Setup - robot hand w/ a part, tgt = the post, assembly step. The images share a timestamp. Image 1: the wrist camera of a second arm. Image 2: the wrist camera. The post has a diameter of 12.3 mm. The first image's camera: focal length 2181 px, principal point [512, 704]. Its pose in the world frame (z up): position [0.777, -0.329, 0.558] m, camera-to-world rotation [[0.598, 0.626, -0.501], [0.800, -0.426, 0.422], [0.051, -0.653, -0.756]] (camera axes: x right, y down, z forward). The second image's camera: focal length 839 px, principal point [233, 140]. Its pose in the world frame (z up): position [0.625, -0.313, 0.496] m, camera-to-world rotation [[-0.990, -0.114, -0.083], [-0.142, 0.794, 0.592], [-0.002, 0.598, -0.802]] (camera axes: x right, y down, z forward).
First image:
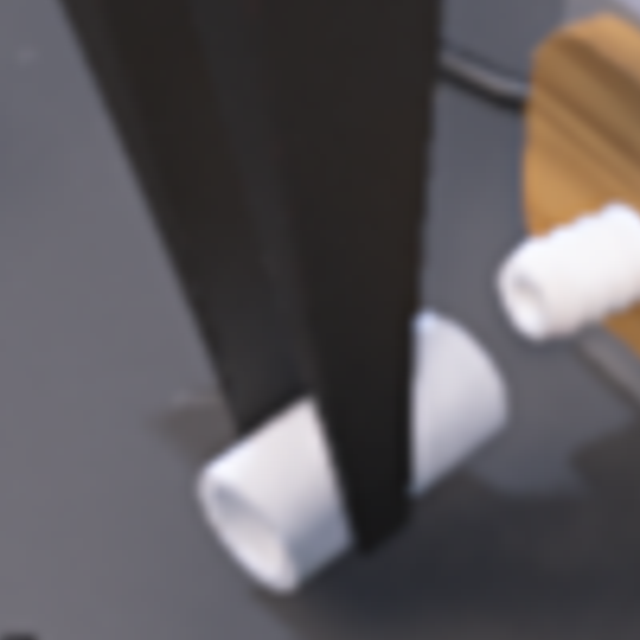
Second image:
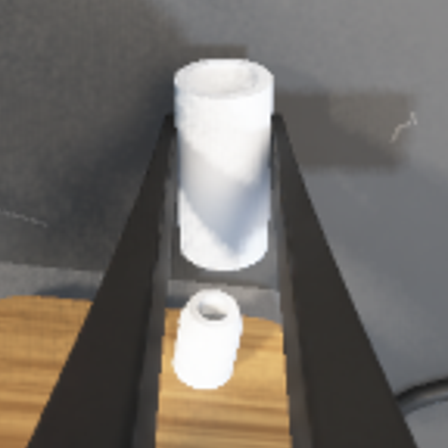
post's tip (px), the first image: [525, 299]
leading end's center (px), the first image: [460, 374]
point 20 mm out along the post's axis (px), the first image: [392, 357]
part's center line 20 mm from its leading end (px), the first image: [342, 461]
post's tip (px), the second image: [213, 308]
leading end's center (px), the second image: [223, 244]
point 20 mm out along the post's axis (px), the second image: [227, 232]
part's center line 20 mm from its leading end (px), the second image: [223, 154]
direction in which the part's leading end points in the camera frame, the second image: [0.00, 0.87, 0.49]
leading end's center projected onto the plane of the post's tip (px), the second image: [217, 277]
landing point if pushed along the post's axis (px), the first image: [518, 348]

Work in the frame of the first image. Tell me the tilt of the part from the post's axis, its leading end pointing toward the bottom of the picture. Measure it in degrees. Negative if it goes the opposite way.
-11.0

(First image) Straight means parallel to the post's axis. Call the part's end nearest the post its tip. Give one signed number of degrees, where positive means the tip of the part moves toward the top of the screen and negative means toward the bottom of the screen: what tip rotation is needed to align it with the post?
-11.0

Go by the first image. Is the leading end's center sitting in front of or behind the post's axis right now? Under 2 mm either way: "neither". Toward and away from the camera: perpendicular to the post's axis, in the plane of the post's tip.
behind

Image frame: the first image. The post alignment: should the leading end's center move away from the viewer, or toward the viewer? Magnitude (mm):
6.5 mm toward

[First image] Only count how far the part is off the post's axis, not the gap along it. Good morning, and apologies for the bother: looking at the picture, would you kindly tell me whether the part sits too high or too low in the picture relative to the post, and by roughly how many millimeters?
Too low, by 5.2 mm
